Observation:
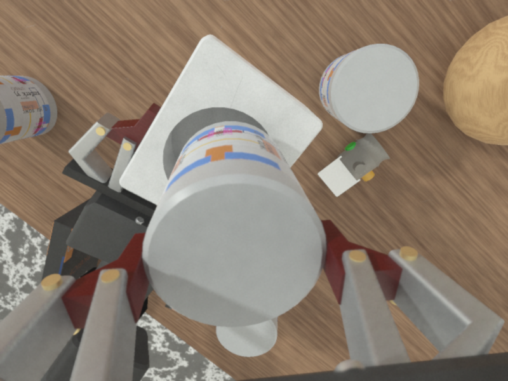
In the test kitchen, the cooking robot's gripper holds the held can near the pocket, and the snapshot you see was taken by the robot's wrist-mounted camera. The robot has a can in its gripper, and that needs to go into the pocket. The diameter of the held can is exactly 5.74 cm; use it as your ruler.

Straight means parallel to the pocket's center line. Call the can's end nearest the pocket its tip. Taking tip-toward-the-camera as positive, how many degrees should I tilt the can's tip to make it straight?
4 degrees
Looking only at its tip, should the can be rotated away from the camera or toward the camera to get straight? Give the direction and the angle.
Toward the camera, 4°
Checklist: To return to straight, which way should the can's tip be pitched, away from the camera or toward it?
The tip should be pitched 4° toward the camera.
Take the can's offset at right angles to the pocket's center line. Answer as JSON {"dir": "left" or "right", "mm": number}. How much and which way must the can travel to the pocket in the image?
{"dir": "left", "mm": 6.0}
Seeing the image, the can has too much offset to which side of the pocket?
The right
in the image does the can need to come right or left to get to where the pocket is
left
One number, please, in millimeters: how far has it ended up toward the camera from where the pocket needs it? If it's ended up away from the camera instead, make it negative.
-2.3 mm
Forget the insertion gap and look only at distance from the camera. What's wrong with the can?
Too far from the camera.
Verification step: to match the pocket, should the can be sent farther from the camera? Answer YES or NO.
NO
